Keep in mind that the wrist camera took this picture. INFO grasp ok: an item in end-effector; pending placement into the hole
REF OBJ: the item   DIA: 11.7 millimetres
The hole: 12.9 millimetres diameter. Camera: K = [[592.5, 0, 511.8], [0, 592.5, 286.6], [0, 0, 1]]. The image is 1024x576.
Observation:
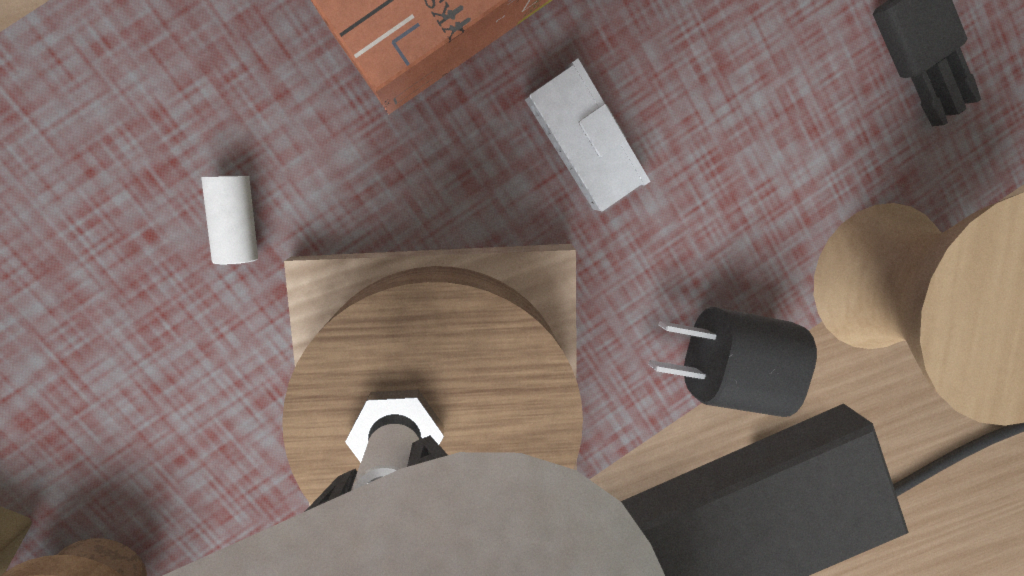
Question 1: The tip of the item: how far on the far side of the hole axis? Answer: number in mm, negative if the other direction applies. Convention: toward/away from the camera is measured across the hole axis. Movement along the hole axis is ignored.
-5
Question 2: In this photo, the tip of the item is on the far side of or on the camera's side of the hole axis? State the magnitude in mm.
camera's side, 5 mm
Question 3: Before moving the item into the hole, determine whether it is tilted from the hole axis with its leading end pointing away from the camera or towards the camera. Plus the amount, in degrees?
away, 6°
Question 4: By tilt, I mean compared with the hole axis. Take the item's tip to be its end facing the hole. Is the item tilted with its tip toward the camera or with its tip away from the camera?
It's tilted 6° with its tip away from the camera.
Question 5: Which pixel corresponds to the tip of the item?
[393, 450]
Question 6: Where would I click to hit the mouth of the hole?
[394, 439]
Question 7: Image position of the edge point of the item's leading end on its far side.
[387, 475]
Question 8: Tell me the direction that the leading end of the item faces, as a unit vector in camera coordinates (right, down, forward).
[-0.12, -0.10, 0.99]
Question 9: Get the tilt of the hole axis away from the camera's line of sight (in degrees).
26°
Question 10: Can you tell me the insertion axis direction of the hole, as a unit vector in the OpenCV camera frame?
[-0.08, -0.19, 0.98]
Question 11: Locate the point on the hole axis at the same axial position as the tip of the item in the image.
[387, 468]
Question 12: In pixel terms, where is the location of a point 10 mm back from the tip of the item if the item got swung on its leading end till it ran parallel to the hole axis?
[387, 473]
